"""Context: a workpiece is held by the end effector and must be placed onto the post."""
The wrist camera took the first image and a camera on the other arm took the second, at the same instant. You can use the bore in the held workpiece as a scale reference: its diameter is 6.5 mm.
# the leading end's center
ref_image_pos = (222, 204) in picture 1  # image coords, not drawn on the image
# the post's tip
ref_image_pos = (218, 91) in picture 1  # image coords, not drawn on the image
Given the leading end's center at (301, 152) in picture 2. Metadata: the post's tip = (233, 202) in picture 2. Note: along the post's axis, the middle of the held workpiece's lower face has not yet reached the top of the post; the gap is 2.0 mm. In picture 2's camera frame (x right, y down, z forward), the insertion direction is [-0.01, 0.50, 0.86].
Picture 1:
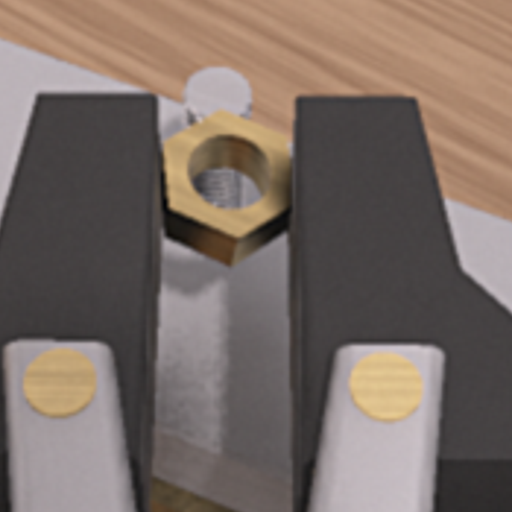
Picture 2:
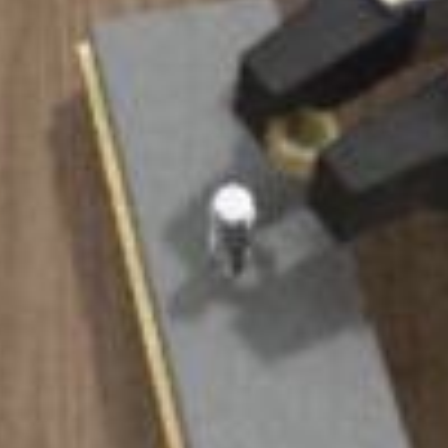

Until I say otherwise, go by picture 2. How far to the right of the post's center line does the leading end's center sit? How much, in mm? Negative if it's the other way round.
9
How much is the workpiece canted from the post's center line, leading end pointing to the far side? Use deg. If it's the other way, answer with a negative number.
-7.3
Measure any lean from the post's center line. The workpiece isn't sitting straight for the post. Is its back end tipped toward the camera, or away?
Away
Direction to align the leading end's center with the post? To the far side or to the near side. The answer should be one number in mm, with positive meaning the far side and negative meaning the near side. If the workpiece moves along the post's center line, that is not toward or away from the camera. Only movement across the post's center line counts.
-9
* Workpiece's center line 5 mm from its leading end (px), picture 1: (229, 172)
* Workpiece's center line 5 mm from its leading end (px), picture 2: (305, 132)
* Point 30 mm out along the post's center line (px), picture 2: (243, 98)
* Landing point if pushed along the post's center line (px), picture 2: (300, 159)
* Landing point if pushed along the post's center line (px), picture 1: (221, 219)
